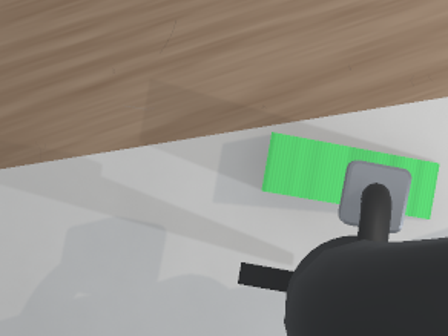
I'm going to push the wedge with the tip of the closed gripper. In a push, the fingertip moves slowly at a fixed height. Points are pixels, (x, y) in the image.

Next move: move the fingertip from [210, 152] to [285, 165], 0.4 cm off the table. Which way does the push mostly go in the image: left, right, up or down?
right

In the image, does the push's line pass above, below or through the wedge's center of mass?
Through it

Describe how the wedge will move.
It slides along with almost no turn.
